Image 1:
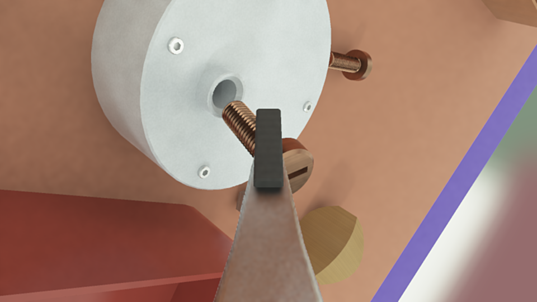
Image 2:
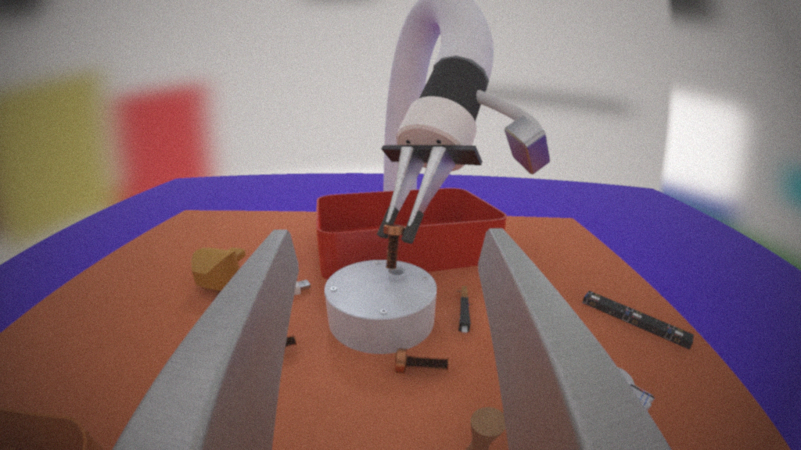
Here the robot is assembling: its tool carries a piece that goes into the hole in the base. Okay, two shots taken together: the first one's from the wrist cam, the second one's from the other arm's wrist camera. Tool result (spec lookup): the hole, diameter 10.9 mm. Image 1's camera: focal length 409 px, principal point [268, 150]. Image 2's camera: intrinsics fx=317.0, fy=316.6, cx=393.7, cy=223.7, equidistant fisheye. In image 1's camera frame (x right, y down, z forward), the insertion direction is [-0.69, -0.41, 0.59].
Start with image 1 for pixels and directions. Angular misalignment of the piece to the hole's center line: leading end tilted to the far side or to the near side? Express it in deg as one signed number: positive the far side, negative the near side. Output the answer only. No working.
+7
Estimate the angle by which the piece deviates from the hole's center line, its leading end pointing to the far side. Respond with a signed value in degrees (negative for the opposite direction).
+7
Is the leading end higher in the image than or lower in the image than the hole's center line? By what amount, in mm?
4 mm lower
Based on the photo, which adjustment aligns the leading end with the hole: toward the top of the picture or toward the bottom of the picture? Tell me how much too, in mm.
4 mm up
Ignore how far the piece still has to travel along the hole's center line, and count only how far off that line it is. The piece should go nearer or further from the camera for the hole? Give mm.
Nearer, 5 mm.
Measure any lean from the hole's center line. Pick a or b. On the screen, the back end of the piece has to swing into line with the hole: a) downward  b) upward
b
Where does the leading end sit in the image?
[233, 111]
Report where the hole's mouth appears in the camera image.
[227, 95]
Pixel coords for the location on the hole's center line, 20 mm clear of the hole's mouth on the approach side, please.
[267, 116]
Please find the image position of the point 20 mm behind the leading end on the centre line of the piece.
[260, 143]
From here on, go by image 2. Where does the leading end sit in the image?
[391, 267]
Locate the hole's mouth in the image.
[397, 271]
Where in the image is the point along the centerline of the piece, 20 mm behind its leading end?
[393, 245]
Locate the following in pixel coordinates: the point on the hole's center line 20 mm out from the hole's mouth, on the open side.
[397, 250]
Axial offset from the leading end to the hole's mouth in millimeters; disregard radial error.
1 mm
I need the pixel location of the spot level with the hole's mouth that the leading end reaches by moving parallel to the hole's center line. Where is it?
[391, 269]
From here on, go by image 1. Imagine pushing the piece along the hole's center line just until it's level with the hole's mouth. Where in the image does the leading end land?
[231, 110]
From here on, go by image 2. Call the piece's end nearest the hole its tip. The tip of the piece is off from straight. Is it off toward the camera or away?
toward
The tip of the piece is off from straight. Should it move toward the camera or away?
away
